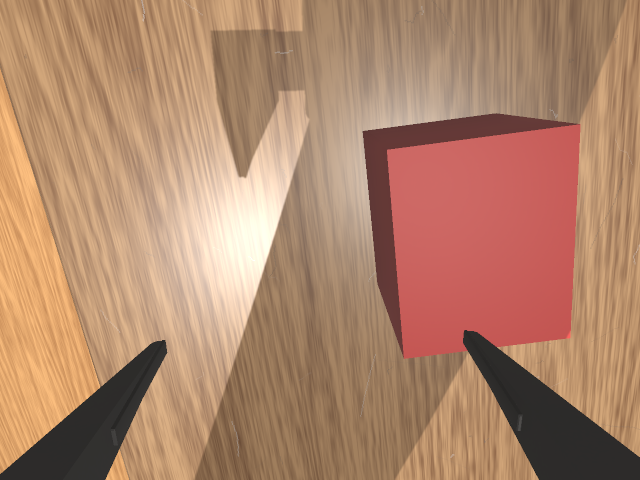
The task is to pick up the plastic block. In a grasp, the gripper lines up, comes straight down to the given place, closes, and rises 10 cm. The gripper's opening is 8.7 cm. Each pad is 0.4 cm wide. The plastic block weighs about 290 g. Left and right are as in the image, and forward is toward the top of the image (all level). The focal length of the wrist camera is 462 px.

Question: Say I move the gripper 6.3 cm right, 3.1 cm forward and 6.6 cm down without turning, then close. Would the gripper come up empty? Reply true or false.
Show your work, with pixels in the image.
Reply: Open fingertips: (360, 192) and (570, 186)
Their height above the table: 3.1 cm
Way in: clear.
The fingers overlap it by 3.8 cm from their tips.
Width at the pads: 6.1 cm
Once gripped, the pads press on it head-on.
Weight: about 290 g
Center of mass: (454, 223), 1.3 cm horizontally from the middle of where it's gripped
The pads can hold that.
Answer: false
